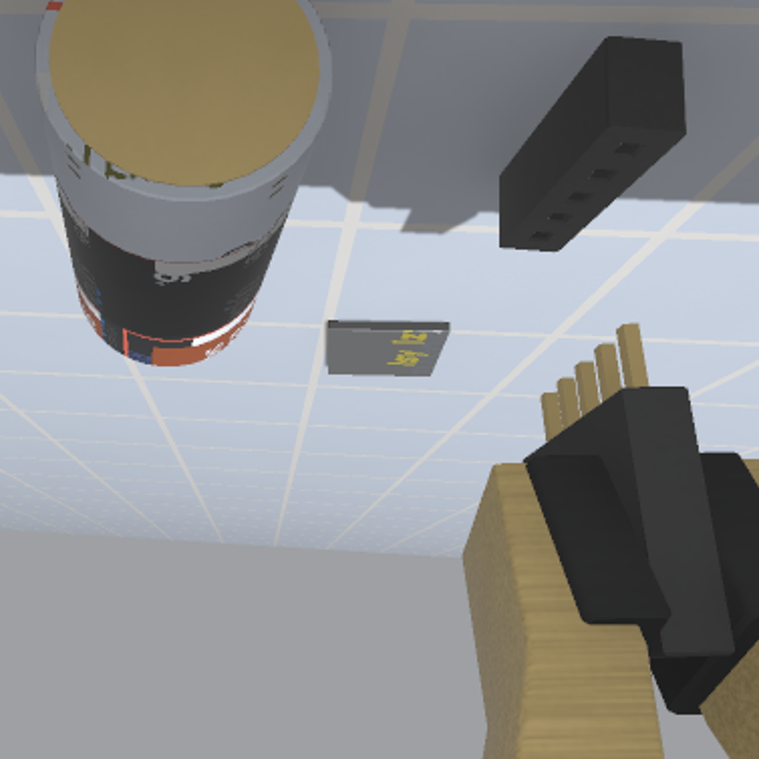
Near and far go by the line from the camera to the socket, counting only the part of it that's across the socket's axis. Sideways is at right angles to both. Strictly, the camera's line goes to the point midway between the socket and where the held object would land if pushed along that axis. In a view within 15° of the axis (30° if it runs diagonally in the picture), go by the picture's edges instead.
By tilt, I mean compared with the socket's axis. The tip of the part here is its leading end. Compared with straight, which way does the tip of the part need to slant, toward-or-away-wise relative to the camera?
Toward the camera

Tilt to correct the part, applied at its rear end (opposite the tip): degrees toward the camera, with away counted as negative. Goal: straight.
-2.2°

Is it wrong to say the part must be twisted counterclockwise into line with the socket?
Yes

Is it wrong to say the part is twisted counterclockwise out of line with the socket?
No

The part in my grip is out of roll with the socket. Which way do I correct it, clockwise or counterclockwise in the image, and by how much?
Clockwise, by 3.6°.

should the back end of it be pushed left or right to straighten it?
left

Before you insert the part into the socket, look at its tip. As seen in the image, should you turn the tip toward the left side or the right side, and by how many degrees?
The right side, 6.1 degrees
